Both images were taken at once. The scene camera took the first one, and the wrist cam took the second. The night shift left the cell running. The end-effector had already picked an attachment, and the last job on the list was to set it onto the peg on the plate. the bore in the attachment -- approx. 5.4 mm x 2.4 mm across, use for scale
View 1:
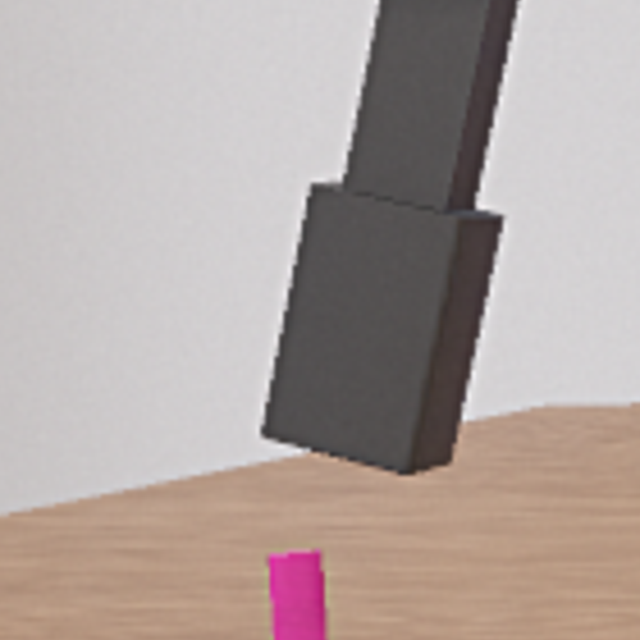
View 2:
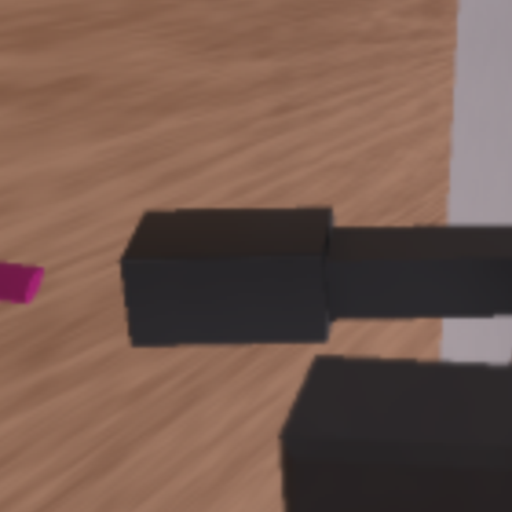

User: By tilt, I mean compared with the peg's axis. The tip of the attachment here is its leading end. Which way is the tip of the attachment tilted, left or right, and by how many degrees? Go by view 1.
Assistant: Left, 15 degrees
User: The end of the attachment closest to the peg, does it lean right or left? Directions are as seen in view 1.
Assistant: It leans left.
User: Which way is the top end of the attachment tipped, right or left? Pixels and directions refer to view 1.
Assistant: It's tipped right.
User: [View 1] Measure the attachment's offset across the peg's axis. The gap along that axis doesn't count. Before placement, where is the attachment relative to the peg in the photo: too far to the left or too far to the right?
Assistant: It's too far to the right.
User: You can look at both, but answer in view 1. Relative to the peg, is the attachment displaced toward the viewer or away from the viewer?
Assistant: Toward the viewer
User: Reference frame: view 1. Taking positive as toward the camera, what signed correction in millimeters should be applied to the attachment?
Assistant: -4 mm
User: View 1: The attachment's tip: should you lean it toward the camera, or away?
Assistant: toward
